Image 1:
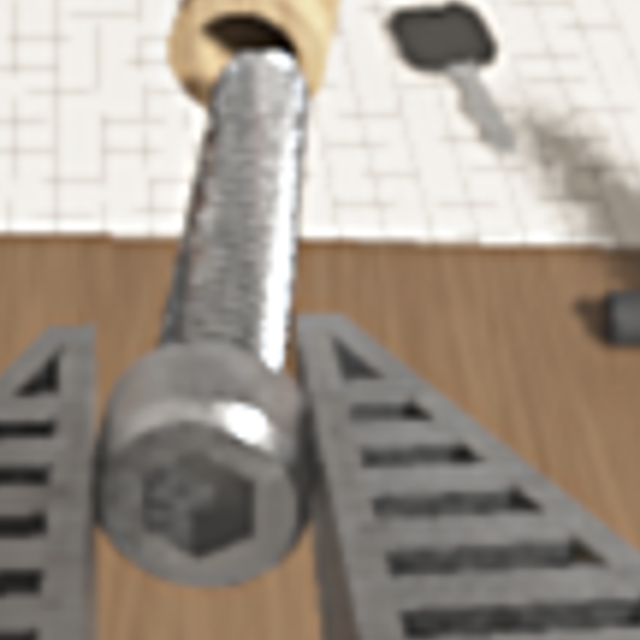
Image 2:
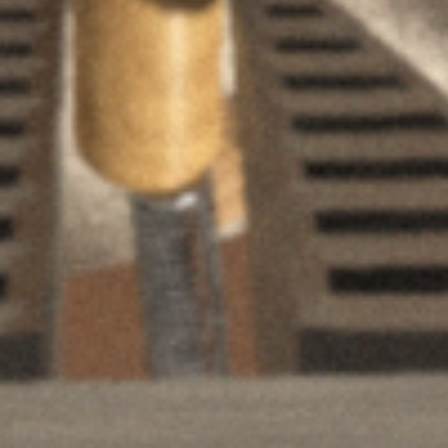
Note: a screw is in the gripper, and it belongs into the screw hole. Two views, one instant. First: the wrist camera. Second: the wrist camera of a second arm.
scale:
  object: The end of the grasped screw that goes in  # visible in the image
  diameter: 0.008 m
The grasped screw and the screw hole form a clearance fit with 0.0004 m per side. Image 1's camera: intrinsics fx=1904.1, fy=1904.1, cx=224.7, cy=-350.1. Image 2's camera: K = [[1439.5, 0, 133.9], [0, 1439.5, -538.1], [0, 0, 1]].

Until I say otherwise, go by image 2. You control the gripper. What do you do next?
Tilt the screw's back end 5° to the left and 7° further from the camera, pivoting on its leading end. Move the screw 2.0 mm to the left. Then guide it straight in.
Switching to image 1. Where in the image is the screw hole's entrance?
(245, 57)
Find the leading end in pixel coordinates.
(261, 95)
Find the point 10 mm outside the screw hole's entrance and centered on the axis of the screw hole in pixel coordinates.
(223, 135)
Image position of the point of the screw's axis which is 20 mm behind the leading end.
(238, 243)
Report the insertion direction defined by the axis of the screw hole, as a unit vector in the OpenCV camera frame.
[0.18, -0.39, 0.90]
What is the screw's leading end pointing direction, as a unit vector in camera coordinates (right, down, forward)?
[0.10, -0.27, 0.96]
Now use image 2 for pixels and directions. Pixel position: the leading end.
(169, 169)
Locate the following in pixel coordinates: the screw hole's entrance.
(146, 129)
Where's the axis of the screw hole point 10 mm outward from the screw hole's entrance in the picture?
(146, 214)
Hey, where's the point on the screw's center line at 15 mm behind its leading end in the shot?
(182, 309)
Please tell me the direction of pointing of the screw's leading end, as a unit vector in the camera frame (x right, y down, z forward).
[-0.09, -0.97, -0.24]
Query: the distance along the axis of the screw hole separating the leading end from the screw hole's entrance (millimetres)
4.7
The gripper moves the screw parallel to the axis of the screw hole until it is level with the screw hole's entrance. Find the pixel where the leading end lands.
(169, 129)
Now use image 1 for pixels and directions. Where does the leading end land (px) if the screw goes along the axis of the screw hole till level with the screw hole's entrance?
(270, 60)
